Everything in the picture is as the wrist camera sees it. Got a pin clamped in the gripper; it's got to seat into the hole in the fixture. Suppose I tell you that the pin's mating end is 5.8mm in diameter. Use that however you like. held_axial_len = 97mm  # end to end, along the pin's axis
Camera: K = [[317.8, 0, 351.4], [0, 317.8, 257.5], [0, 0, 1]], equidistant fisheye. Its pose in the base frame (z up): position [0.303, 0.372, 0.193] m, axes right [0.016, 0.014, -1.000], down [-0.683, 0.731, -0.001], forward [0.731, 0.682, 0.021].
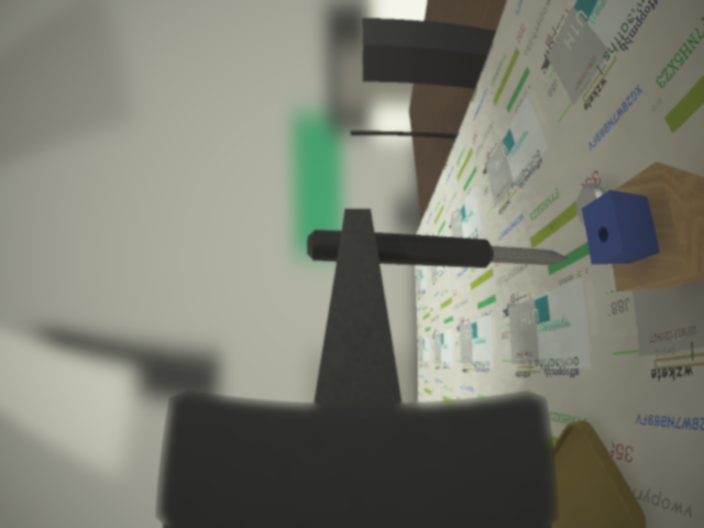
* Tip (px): [567, 258]
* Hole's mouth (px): [602, 234]
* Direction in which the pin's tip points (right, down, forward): [1.00, 0.05, 0.04]
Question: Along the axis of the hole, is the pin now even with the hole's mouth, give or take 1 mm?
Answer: No
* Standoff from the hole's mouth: 24 mm
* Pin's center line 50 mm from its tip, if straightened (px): [449, 258]
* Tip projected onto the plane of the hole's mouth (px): [607, 258]
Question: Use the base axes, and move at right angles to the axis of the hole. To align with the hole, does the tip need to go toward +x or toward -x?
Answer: +x
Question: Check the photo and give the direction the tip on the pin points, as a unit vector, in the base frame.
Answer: [0.02, 0.08, -1.00]
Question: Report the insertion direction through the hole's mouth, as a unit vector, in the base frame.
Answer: [0.00, 0.00, -1.00]
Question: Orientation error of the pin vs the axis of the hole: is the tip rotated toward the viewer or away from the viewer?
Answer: Away
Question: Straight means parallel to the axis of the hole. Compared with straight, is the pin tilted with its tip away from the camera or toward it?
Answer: It's tilted with its tip away from the camera.
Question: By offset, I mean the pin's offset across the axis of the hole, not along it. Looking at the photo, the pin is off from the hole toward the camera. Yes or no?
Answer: Yes
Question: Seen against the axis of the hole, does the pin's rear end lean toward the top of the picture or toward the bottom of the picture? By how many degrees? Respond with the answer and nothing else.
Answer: Up, 3°
